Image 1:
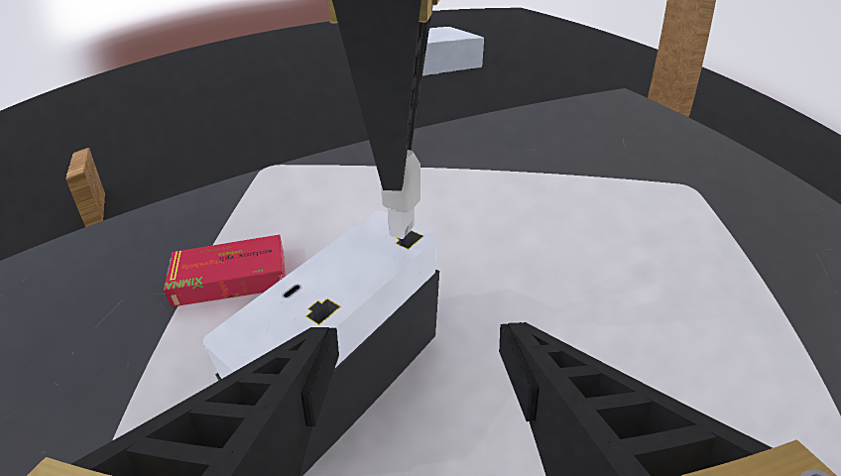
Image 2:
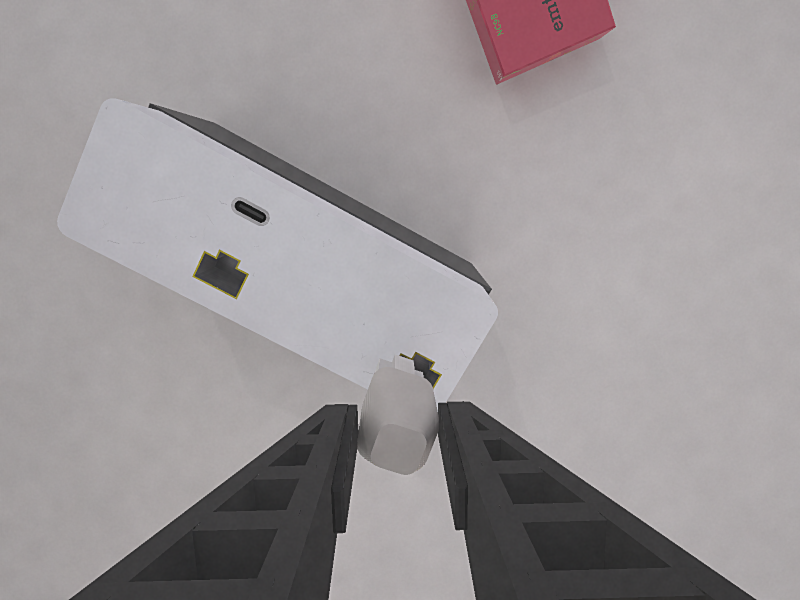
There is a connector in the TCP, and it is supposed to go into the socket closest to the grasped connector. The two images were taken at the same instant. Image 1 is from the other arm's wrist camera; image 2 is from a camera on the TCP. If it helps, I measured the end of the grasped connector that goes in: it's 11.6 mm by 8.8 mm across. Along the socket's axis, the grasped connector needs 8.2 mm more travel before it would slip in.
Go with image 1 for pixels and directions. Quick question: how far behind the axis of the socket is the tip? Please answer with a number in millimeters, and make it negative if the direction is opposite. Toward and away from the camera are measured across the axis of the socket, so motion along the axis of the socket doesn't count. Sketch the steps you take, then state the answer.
Image 1: tip at (402, 230), socket at (409, 239)
Image 2: tip at (396, 376), socket at (414, 375)
Let g be the gap along the axis, d the offset away from image 1's camera, and s the offset to the right in image 1
s ≈ -3.5 mm
In image 1 it looks 3.9 mm out along the axis: 0.79 g + 0.61 d + 0.01 s = 3.9
In image 2 it looks -4.5 mm across the axis (right is positive): 1.0 d + 0.1 s = -4.5
Solving: g = 8.2 mm, d = -4.2 mm
Answer: -4.2
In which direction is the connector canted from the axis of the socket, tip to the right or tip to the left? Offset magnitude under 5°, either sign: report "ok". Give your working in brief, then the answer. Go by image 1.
Tip at (402, 230)
10 mm back along its center line: (401, 212)
If it were straight, that would be at (402, 212)
The difference has a component of 0.4 px to the left
At about 2.29 px/mm, that's 0.4 / 2.29 = 0.2 mm
Its rear end leans asin(0.2 / 10) = 1° that way, so its tip points to the right
Answer: ok
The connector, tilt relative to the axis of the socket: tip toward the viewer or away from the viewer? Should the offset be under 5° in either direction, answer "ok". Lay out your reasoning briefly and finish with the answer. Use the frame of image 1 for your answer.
If it were straight, the connector would be seen about 53° from end-on
It's seen about 55° from end-on
Its rear end leans 55 - 53 = 2° away from the viewer, so its tip points toward the viewer
Answer: ok
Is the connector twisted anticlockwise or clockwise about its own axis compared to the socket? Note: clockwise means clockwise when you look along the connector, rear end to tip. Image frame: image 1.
Anticlockwise
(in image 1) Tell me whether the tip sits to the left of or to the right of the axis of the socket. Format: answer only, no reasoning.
Left
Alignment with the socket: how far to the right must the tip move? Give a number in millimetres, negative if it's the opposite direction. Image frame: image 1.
3.5
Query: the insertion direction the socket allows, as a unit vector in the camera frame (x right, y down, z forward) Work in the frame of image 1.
[-0.02, 0.79, 0.61]
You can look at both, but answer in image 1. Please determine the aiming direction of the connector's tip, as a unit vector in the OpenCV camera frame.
[0.00, 0.81, 0.59]
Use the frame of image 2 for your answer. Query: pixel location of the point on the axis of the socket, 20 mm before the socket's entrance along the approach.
(416, 406)
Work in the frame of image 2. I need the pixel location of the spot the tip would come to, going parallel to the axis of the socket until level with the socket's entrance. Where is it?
(397, 365)
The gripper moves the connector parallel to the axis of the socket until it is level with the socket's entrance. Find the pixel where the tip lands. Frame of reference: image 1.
(402, 245)
